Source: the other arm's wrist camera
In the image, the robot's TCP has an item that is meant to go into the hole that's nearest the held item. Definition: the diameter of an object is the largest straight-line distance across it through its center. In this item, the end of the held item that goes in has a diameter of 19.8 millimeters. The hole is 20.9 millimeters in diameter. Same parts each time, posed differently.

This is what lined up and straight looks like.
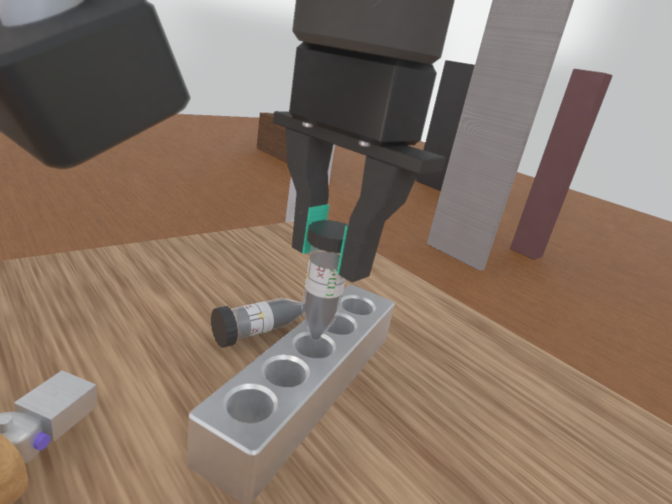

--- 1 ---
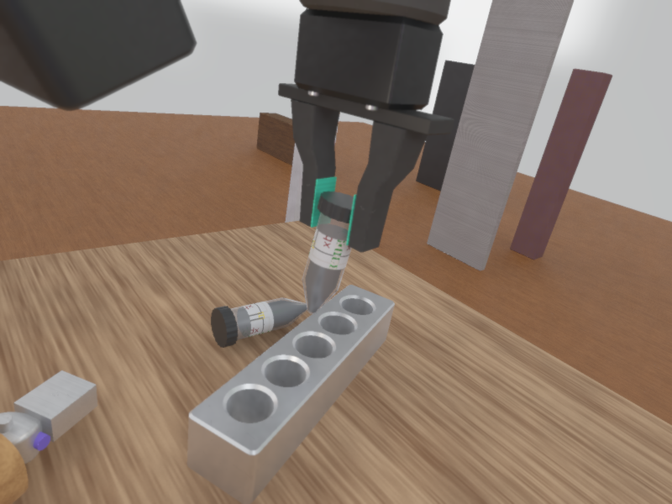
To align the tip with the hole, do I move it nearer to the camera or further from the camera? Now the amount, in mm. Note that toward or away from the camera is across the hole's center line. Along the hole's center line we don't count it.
4.0 mm nearer
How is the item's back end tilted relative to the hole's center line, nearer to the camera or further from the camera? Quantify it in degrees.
1 degree further
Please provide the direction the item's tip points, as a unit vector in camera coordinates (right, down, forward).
[-0.27, 0.89, 0.38]

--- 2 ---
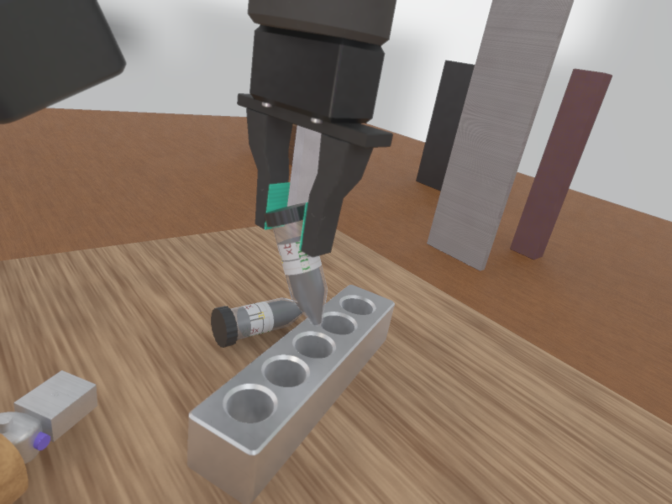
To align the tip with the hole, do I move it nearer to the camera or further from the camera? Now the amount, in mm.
0.4 mm nearer
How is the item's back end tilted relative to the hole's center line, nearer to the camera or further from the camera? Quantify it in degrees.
13 degrees further
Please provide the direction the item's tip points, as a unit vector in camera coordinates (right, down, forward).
[0.23, 0.96, 0.18]

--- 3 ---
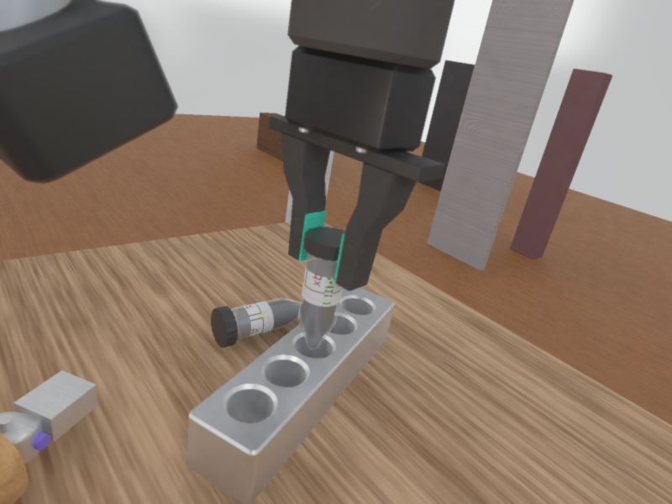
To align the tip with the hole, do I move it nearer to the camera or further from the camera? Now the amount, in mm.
5.6 mm further
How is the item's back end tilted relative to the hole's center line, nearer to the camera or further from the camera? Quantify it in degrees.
0 degrees
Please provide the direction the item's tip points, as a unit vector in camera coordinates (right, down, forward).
[-0.16, 0.90, 0.41]
